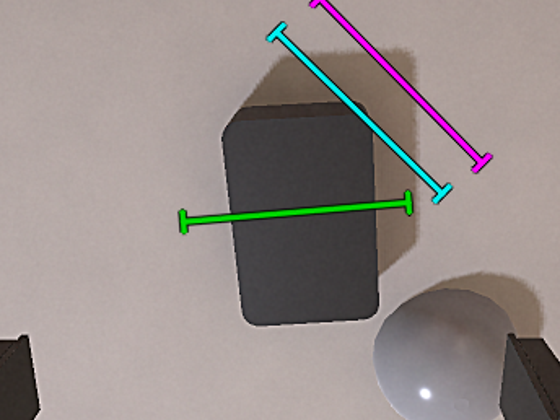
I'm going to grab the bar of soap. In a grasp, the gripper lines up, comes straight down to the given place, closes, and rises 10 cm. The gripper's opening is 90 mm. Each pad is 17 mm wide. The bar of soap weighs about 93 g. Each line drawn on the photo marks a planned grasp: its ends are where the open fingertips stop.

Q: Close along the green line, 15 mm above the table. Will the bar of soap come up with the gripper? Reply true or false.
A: true
